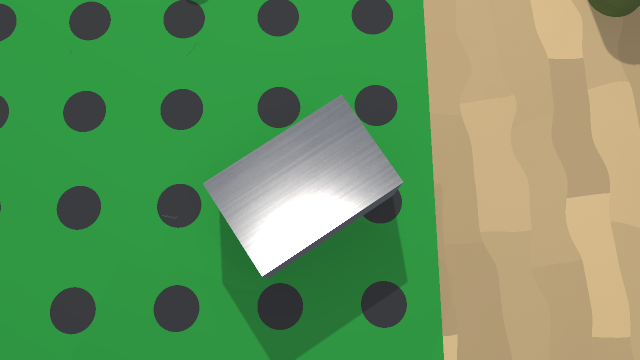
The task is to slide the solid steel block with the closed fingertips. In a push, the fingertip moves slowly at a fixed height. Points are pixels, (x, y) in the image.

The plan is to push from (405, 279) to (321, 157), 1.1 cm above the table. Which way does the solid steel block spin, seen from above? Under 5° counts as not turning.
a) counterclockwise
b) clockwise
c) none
a
